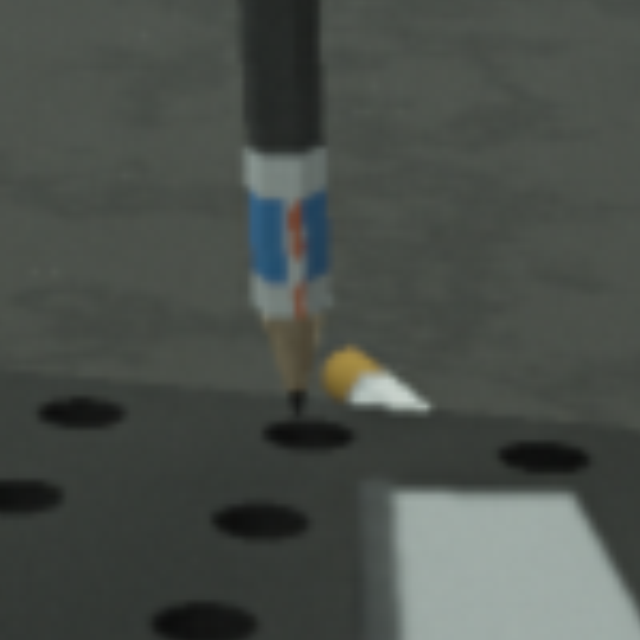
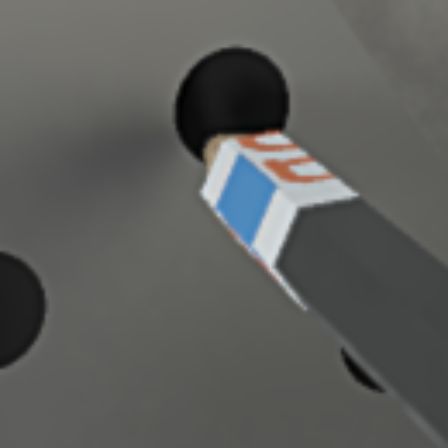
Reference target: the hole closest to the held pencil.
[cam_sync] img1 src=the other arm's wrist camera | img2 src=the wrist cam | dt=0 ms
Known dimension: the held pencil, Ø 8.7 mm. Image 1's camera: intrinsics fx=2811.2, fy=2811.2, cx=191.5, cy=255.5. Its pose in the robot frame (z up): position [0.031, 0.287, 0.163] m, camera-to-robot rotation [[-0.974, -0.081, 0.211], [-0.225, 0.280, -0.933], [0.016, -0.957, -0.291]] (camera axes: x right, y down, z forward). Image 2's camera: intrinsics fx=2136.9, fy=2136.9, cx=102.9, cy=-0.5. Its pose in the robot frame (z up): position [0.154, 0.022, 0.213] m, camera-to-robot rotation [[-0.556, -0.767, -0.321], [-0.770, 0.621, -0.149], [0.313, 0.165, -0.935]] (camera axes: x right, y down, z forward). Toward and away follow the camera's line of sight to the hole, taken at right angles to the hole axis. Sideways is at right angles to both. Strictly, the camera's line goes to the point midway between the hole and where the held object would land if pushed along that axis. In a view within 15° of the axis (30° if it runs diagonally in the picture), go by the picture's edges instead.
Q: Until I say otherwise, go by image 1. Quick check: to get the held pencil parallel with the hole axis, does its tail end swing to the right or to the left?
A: Right
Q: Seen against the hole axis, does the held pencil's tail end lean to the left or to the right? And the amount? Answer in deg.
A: Left, 4 deg
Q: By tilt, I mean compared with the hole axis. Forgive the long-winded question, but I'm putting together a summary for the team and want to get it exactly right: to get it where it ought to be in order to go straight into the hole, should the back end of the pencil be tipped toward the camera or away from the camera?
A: Away
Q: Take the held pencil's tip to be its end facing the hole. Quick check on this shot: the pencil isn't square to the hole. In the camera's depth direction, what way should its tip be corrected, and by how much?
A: Toward the camera, 4°
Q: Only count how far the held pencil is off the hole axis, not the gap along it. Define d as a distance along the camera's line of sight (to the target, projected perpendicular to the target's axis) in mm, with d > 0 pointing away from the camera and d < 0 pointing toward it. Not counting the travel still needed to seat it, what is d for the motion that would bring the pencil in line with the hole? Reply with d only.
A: 3.7
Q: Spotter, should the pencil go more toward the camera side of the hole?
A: No
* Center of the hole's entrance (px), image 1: [308, 435]
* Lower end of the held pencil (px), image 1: [298, 414]
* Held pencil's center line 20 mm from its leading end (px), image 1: [290, 247]
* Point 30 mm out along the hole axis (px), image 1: [316, 180]
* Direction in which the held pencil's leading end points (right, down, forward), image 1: [0.06, 0.93, 0.36]
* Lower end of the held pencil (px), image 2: [210, 141]
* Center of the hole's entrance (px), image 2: [232, 108]
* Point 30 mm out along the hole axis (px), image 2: [389, 197]
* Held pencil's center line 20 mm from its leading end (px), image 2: [282, 207]
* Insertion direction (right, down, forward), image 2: [-0.31, -0.16, 0.94]
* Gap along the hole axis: 3.8 mm
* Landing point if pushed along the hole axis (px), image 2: [193, 131]
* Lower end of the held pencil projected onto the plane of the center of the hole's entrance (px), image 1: [297, 446]
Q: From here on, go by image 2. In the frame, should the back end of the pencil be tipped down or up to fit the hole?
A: up
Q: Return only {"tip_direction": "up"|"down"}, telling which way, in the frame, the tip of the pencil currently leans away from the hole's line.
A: {"tip_direction": "up"}
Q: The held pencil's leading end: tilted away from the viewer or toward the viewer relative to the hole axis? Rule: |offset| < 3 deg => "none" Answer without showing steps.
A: Away
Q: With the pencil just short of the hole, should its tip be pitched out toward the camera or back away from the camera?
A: Out toward the camera
